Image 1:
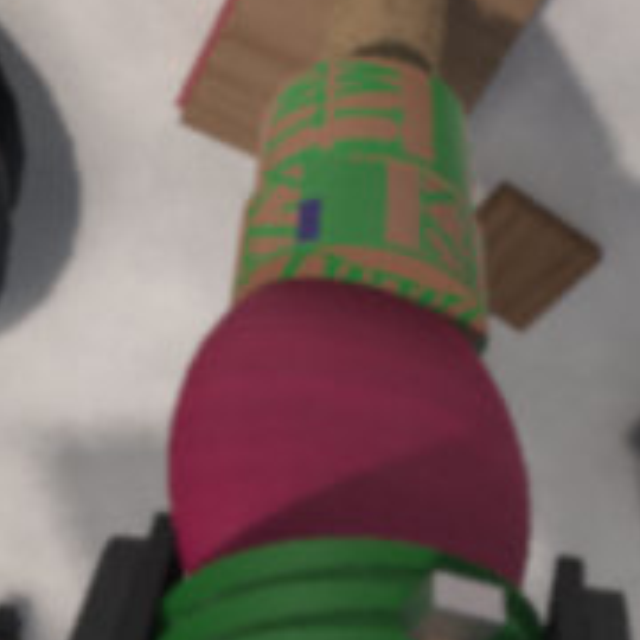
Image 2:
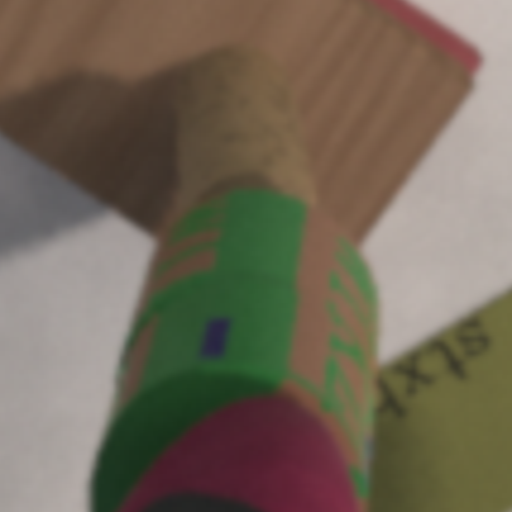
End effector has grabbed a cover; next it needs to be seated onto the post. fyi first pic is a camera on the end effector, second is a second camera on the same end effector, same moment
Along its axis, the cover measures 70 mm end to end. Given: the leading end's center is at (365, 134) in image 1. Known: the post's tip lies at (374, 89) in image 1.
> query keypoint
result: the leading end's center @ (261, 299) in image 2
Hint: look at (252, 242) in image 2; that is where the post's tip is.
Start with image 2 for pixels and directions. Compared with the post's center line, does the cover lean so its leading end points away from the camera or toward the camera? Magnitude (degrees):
Toward, 2°
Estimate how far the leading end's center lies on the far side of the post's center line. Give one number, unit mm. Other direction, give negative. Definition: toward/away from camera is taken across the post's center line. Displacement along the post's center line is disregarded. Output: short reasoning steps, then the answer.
Image 2: leading end at (261, 299), post at (252, 242)
Image 1: leading end at (365, 134), post at (374, 89)
Let g be the gap along the axis, d the offset away from image 2's camera, and s the offset to the right in image 2
s ≈ 0.2 mm
In image 2 it looks 5.1 mm out along the axis: 0.49 g + 0.87 d = 5.1
In image 1 it looks 5.2 mm out along the axis: 0.52 g - 0.37 d - 0.77 s = 5.2
Solving: g = 10.3 mm, d = 0.0 mm
Answer: 0.0
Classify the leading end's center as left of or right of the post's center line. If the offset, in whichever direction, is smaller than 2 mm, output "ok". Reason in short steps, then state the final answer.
Leading end at (261, 299), post at (252, 242)
Gap along the axis ≈ 10.4 mm
Pushed straight on, it lands at (254, 243)
Its miss has a component of 2.2 px right
Scale that way ≈ 9.53 px/mm
Offset = 2.2 / 9.53 = 0.2 mm
Answer: ok
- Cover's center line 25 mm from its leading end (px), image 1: (360, 312)
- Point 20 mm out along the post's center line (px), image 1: (355, 186)
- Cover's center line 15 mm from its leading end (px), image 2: (243, 403)
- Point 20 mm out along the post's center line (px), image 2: (266, 359)
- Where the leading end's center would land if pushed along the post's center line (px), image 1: (374, 87)
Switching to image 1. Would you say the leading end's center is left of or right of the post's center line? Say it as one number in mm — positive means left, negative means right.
0.0
